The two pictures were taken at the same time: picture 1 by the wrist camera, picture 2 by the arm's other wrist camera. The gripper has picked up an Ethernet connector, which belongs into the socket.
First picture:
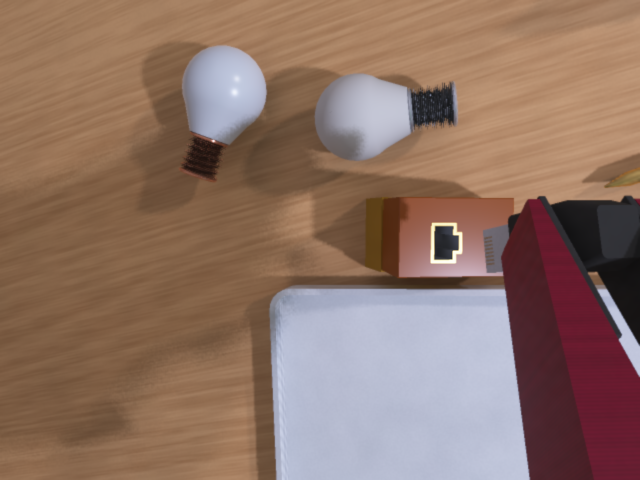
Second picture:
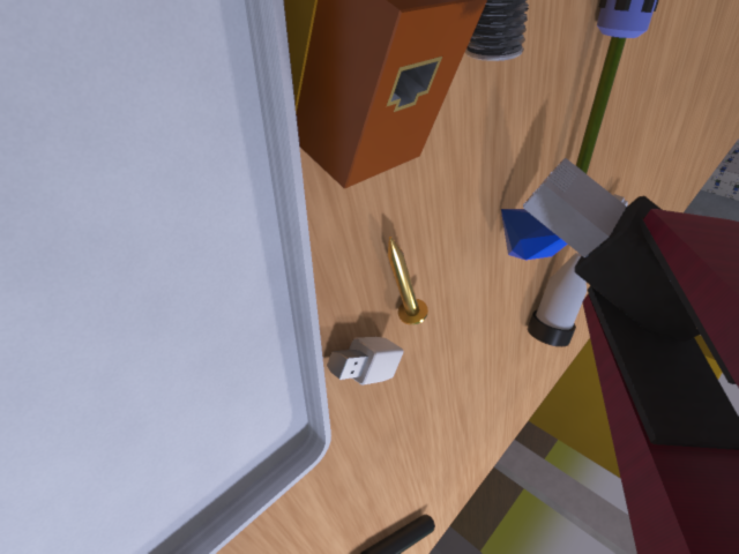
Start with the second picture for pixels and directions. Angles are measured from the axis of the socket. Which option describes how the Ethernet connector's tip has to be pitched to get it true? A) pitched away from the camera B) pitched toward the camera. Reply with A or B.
A

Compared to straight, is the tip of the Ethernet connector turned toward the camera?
Yes
